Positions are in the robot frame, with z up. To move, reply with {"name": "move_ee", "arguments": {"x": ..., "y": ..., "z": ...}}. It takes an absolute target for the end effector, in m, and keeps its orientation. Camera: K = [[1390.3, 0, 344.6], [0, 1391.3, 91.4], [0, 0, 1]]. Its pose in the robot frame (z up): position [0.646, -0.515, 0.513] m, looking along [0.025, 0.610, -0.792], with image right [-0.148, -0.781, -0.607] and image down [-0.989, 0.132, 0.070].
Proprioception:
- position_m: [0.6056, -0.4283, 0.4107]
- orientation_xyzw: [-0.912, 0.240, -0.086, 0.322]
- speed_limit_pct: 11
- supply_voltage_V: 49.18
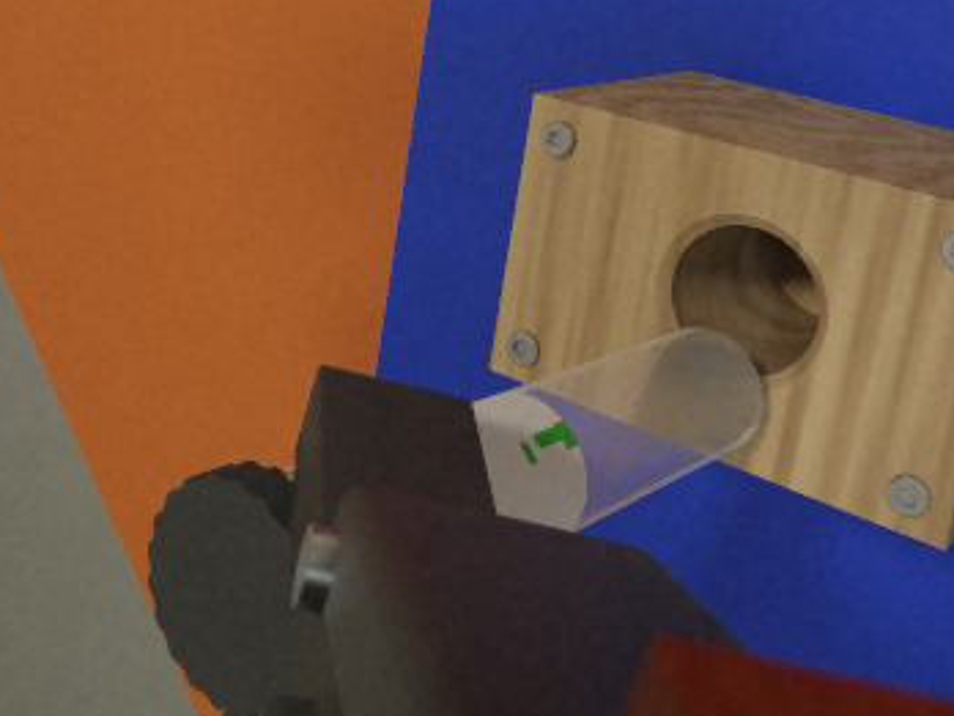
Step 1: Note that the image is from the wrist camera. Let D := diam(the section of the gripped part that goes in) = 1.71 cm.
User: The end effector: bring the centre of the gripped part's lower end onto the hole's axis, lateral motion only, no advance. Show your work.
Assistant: Now at [0.6056, -0.4283, 0.4107]
Move by [0.0111, -0.0054, 0.0000]
x: 0.6056 + 0.0111 = 0.6167
y: -0.4283 - 0.0054 = -0.4337
z: 0.4107 + 0.0000 = 0.4107
Answer: {"name": "move_ee", "arguments": {"x": 0.6167, "y": -0.4337, "z": 0.4107}}
